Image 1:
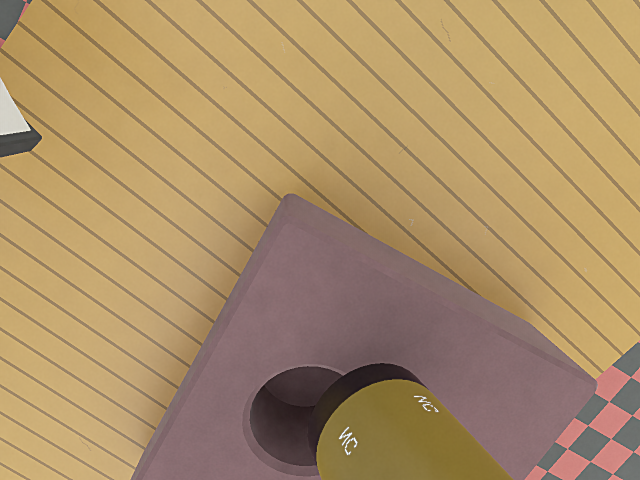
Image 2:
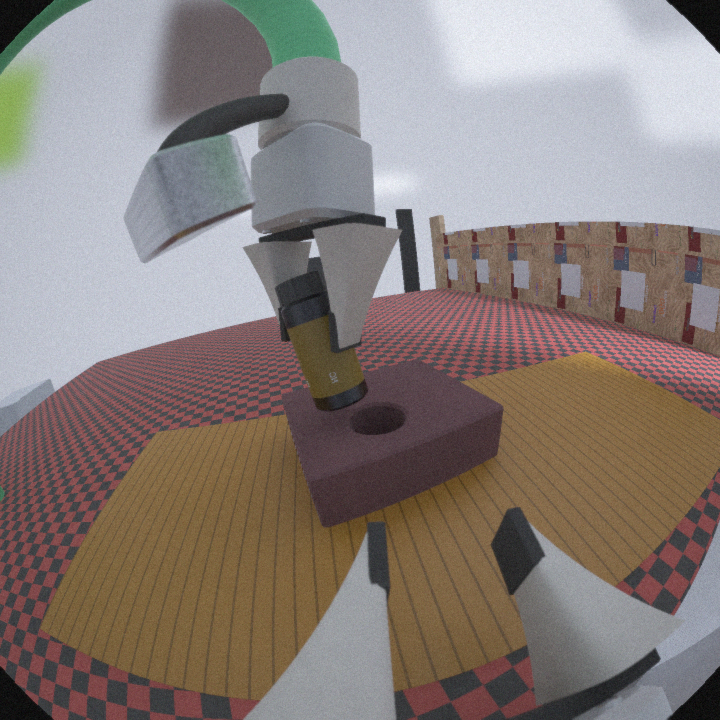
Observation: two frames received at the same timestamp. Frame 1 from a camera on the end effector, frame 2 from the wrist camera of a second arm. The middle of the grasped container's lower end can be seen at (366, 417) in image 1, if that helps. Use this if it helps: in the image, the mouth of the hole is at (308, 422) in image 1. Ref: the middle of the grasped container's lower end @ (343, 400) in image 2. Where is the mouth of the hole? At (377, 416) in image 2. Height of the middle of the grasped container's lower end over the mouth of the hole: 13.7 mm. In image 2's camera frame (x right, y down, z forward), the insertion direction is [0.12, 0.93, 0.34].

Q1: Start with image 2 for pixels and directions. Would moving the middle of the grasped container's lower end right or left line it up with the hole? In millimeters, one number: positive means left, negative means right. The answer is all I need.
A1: -19.1

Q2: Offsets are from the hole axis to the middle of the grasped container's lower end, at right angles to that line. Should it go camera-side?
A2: Yes.

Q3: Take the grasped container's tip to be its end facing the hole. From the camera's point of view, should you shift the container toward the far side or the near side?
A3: The near side

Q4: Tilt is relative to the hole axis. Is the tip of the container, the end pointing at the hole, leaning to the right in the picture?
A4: Yes

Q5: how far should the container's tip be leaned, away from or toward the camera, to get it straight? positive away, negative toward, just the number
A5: +10°

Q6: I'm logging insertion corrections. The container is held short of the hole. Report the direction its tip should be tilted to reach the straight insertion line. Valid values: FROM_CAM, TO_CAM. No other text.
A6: FROM_CAM

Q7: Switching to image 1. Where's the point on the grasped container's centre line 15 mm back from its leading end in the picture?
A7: (392, 457)

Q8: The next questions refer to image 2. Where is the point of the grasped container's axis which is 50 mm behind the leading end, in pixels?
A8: (314, 321)

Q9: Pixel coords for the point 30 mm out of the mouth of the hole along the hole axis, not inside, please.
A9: (371, 372)

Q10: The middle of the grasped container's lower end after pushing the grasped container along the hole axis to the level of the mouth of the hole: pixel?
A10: (346, 419)

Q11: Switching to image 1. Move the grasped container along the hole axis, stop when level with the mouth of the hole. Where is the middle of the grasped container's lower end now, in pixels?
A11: (359, 386)
